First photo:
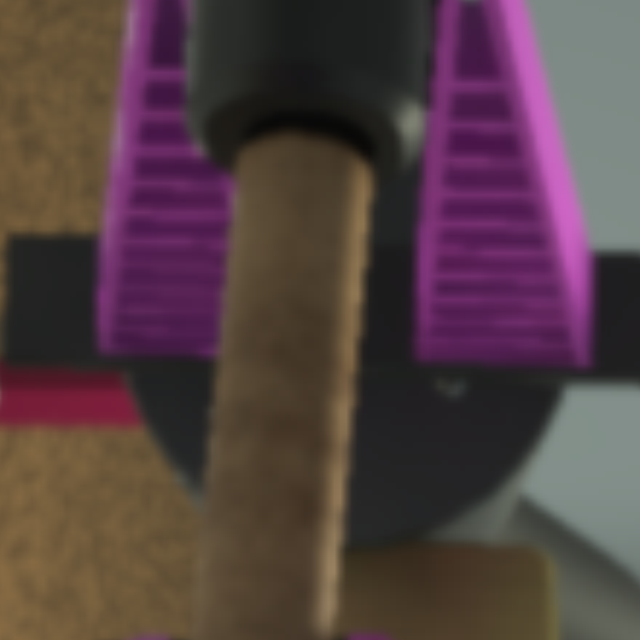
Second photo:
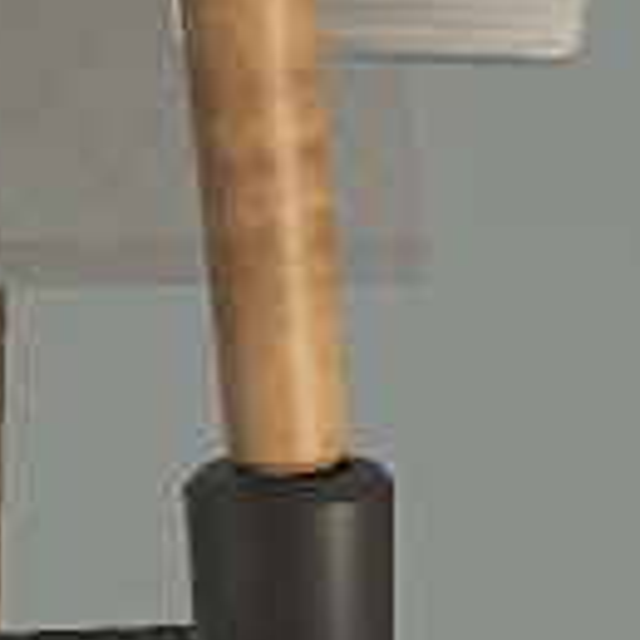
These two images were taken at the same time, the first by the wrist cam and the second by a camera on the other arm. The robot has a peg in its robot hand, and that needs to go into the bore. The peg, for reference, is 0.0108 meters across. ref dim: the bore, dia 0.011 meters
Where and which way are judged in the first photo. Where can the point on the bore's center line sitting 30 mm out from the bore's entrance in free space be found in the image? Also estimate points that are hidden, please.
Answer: [296, 508]
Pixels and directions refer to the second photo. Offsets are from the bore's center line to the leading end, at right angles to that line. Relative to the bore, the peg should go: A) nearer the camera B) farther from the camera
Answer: B
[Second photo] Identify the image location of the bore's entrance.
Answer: [294, 467]
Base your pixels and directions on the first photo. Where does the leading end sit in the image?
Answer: [305, 158]
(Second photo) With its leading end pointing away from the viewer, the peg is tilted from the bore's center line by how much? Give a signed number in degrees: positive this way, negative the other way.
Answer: 0
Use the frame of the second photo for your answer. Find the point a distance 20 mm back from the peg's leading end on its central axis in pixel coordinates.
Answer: [267, 225]
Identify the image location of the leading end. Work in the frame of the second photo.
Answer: [288, 465]
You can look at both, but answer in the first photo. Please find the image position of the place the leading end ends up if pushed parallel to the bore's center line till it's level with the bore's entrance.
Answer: [305, 154]
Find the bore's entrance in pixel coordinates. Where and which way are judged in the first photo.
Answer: [309, 145]
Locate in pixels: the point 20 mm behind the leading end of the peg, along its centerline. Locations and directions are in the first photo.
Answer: [283, 394]
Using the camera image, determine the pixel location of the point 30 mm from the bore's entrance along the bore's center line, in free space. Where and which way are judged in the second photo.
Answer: [281, 96]
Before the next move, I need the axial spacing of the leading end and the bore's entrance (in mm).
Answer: 0
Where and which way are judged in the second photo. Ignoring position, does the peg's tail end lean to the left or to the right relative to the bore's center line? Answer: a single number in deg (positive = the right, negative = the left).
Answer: -3
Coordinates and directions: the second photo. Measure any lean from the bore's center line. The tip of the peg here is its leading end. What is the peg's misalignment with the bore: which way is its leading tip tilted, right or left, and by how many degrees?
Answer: Right, 3 degrees
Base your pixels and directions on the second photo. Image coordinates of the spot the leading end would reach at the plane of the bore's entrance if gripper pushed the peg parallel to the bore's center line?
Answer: [288, 469]
